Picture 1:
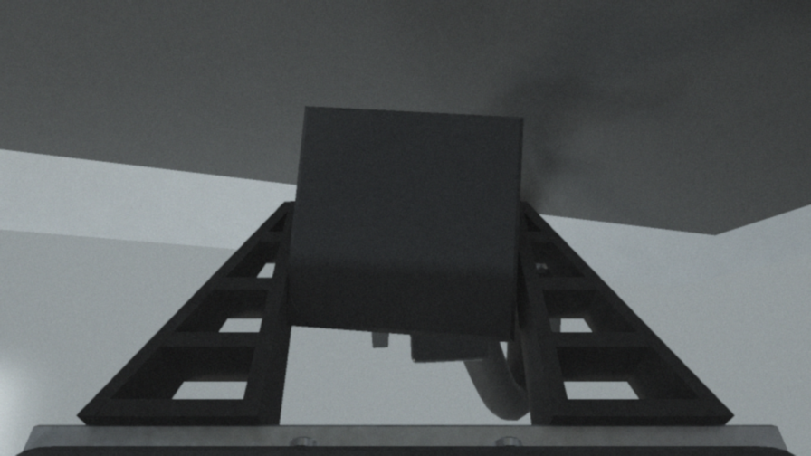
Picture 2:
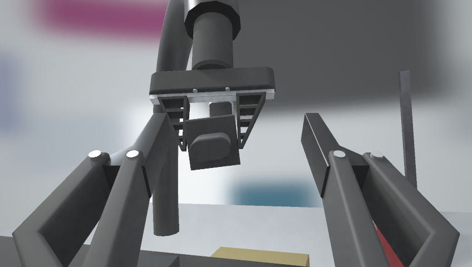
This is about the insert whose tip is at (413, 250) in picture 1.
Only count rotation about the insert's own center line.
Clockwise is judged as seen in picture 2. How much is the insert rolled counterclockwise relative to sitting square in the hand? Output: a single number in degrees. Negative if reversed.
4

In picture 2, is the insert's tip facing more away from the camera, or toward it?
Toward
